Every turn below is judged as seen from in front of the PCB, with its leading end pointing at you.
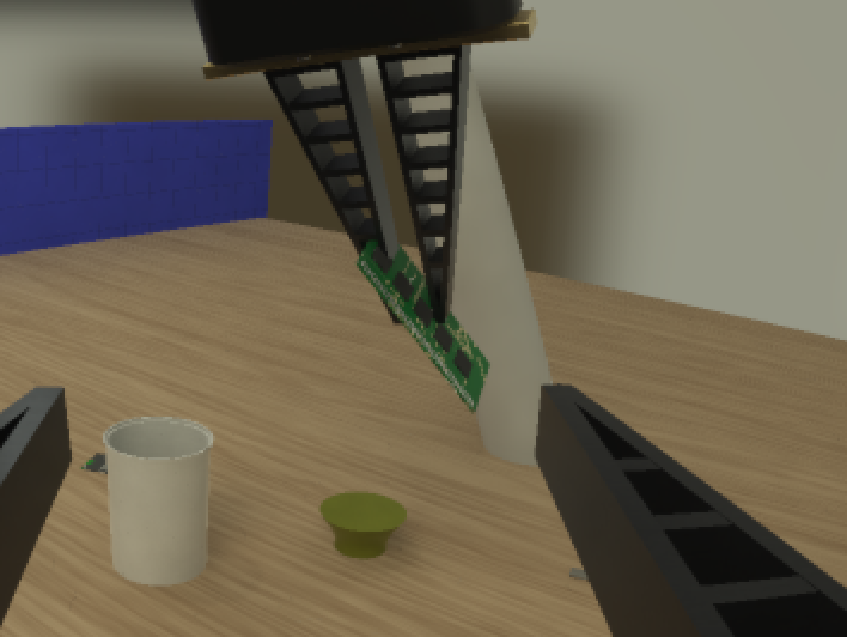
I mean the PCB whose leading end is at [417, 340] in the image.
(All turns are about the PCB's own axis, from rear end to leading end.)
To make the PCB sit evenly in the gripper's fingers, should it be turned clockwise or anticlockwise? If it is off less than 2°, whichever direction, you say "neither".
clockwise
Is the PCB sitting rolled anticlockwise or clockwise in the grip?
anticlockwise
